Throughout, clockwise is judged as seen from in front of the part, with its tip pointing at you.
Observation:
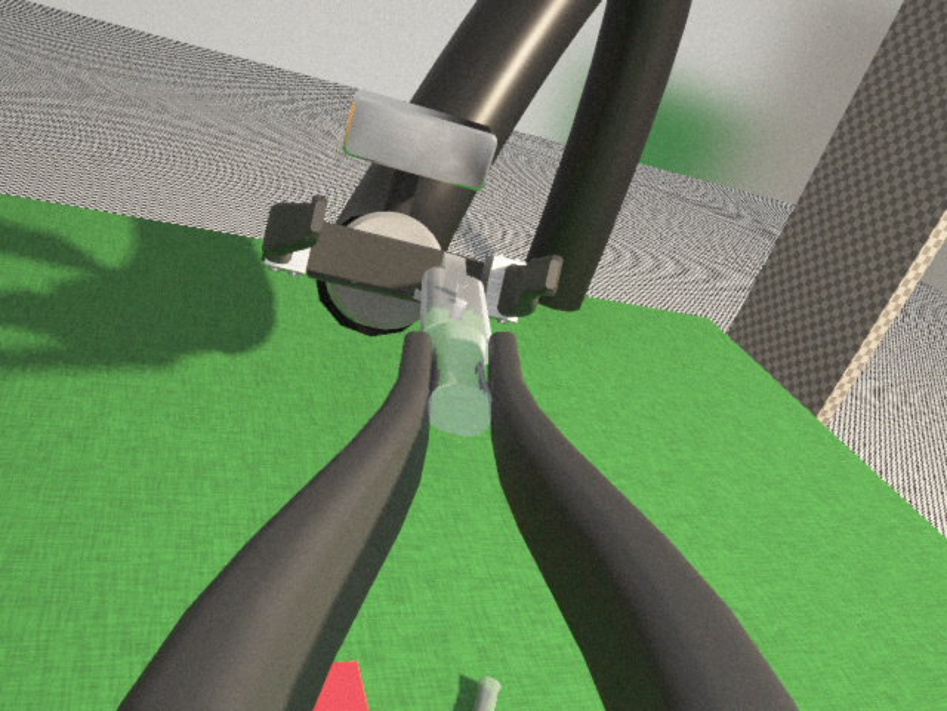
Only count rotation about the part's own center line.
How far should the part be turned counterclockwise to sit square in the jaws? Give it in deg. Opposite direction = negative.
-17

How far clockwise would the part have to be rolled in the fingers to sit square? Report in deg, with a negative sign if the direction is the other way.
+17
